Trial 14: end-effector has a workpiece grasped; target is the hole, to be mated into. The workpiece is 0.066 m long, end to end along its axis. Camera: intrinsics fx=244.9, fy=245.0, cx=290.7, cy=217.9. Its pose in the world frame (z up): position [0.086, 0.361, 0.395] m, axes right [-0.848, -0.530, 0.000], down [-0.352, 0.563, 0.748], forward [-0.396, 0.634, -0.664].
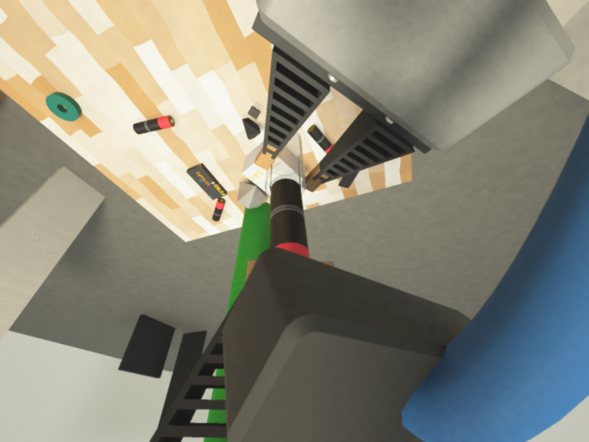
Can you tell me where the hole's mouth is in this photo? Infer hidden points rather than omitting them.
[285, 187]
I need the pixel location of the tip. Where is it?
[285, 190]
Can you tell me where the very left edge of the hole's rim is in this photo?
[269, 187]
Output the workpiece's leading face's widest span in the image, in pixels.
30 px
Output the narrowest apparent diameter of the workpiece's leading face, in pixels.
23 px
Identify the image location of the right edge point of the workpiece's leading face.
[300, 189]
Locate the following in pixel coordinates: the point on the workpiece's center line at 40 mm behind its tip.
[288, 243]
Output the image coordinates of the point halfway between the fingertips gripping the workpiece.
[290, 264]
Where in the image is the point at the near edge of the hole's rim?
[285, 174]
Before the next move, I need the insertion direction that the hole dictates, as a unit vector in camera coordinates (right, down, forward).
[-0.02, -0.73, 0.69]
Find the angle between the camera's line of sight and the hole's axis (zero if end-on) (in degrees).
39.5°
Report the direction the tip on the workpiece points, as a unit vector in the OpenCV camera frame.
[-0.05, -0.73, 0.69]
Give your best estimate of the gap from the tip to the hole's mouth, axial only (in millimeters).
8.0 mm
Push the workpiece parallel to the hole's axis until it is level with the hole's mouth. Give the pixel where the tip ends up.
[285, 181]
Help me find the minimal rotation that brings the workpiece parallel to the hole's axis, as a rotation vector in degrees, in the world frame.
[-1, 2, 0]
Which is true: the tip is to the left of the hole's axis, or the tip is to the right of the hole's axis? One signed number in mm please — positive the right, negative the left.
0.2
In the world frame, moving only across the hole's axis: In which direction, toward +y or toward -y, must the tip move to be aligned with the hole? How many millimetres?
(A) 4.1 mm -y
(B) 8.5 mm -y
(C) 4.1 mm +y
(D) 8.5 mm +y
C
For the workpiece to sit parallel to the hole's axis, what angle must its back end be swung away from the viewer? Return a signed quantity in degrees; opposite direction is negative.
0.0
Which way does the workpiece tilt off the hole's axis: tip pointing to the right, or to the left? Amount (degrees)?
left, 2.1°
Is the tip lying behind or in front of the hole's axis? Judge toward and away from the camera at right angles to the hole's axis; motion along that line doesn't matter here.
in front
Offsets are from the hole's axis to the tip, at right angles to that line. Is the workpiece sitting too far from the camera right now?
No
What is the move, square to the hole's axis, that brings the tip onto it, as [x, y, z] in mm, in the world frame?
[-2.2, 4.1, 0.2]
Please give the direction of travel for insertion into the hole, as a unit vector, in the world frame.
[0.00, 0.04, -1.00]
